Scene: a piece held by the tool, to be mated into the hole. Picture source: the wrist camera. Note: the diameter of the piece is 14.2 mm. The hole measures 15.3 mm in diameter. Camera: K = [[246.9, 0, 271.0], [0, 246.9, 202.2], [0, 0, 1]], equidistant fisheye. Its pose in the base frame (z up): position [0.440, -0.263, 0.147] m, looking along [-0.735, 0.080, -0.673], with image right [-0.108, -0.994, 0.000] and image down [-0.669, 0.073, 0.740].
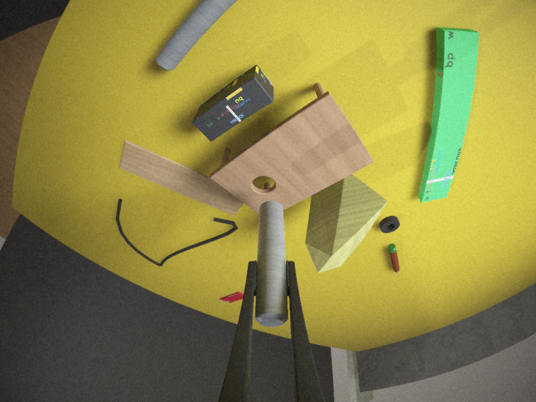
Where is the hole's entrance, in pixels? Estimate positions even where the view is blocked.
(263, 185)
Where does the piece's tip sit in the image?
(271, 207)
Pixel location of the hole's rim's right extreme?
(275, 185)
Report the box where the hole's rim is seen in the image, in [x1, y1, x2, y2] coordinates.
[251, 176, 275, 193]
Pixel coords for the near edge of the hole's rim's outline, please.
(263, 176)
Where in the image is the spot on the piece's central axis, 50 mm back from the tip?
(271, 280)
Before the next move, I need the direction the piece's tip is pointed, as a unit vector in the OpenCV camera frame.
[0.00, -0.67, 0.74]
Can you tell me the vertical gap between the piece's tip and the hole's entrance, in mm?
19 mm
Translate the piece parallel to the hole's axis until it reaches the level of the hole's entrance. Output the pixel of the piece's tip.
(271, 185)
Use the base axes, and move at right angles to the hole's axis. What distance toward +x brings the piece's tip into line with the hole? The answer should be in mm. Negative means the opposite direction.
1
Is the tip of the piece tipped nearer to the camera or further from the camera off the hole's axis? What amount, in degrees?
further, 5 degrees
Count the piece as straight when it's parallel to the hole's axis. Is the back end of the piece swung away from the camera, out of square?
No
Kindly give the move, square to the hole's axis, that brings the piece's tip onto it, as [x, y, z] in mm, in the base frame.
[0.8, 5.0, 0.0]
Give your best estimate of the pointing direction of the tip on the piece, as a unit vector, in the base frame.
[-0.09, 0.01, -1.00]
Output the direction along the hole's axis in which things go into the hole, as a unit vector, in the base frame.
[0.00, 0.00, -1.00]
